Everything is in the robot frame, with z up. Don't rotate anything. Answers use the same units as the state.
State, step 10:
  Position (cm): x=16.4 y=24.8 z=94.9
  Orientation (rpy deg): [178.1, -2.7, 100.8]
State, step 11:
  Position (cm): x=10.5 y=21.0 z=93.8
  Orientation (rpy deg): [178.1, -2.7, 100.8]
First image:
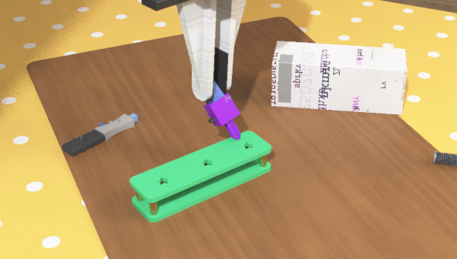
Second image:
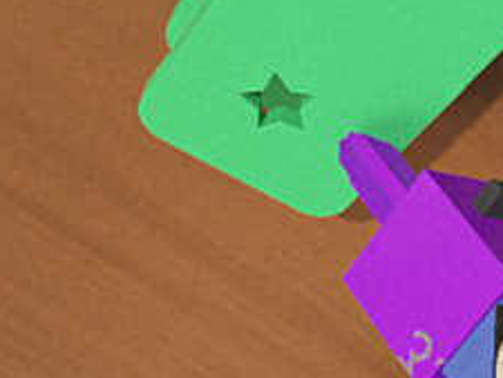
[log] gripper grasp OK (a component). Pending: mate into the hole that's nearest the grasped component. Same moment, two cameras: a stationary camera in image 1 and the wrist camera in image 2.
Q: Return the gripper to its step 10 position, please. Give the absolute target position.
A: x=16.4 y=24.8 z=94.9
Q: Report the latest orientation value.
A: [178.1, -2.7, 100.8]
